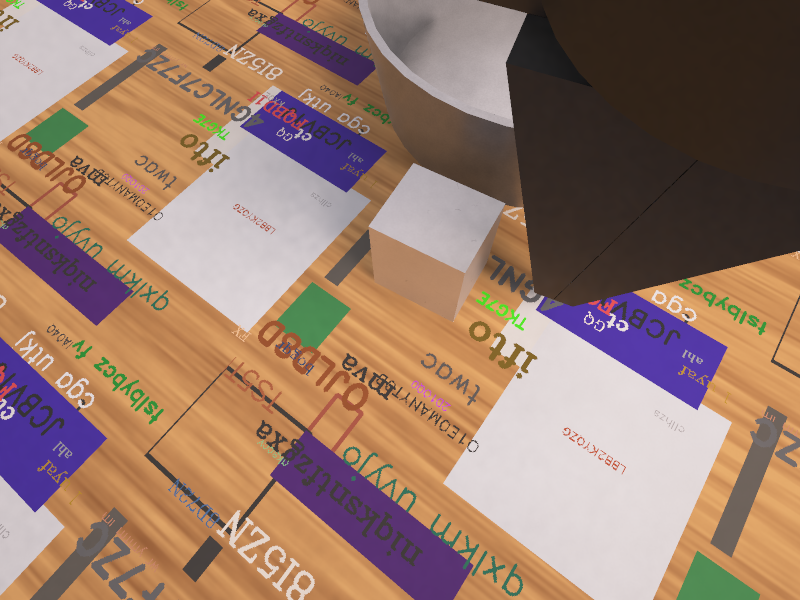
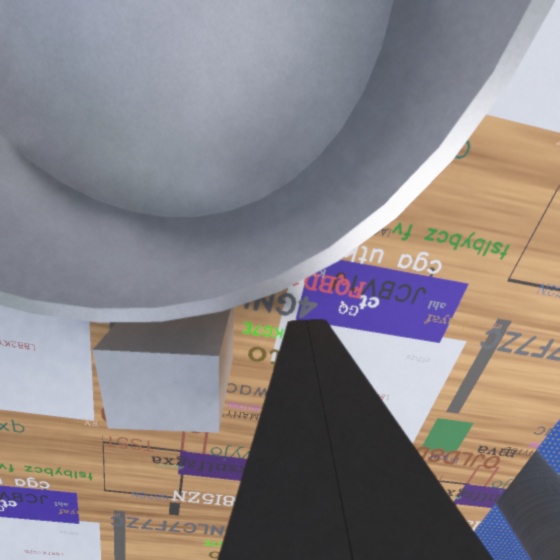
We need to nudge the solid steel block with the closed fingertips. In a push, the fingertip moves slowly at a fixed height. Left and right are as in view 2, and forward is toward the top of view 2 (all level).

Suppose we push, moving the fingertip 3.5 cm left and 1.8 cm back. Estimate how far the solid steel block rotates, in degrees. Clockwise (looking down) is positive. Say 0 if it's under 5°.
29

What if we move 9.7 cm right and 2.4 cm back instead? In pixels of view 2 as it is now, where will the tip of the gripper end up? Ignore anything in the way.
(534, 371)
